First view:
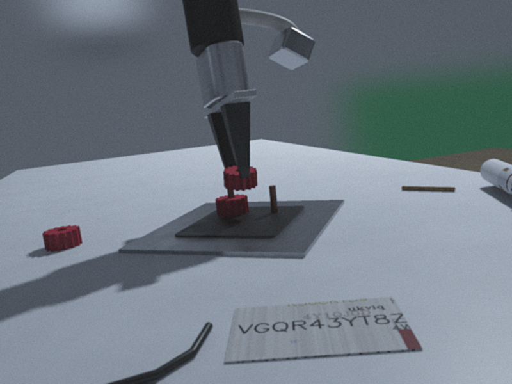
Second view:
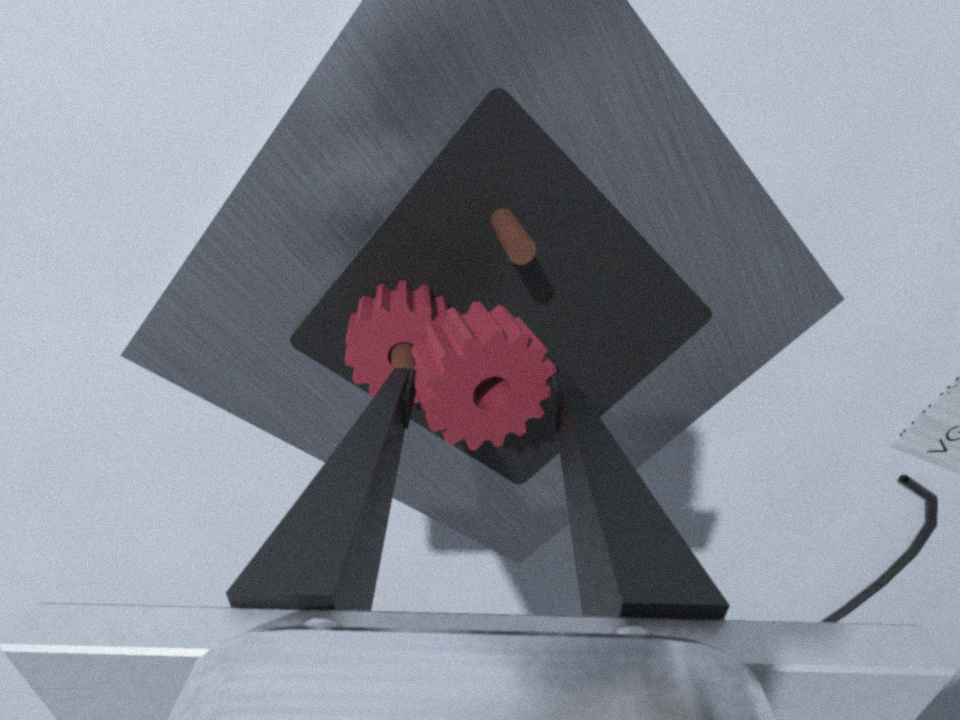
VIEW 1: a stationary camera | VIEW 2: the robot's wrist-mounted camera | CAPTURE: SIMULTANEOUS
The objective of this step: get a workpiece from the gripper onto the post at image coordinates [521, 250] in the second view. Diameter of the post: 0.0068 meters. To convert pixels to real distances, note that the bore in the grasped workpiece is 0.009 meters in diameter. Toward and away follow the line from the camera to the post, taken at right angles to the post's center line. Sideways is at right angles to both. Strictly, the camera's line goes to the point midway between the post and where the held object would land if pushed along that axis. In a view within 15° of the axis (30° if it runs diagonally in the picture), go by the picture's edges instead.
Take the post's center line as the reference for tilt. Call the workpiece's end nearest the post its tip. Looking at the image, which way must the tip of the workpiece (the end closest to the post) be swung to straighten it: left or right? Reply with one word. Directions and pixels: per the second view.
right

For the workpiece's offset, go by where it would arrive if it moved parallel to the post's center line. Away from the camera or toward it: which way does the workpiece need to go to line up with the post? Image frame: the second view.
toward

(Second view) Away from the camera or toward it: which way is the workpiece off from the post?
away

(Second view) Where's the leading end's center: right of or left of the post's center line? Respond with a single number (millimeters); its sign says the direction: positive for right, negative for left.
-21

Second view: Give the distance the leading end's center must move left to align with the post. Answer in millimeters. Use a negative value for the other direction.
-21
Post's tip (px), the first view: (272, 185)
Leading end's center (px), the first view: (240, 185)
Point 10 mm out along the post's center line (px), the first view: (271, 175)
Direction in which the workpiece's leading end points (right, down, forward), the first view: [0.03, 0.94, 0.34]
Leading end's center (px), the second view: (471, 360)
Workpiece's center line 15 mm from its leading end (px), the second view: (490, 392)
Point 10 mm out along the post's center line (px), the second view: (531, 265)
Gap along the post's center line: 3 mm
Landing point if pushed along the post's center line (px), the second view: (470, 354)
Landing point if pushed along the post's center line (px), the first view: (241, 188)

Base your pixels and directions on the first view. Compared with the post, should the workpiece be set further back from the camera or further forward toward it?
Further forward

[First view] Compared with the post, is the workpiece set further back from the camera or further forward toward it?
Further back
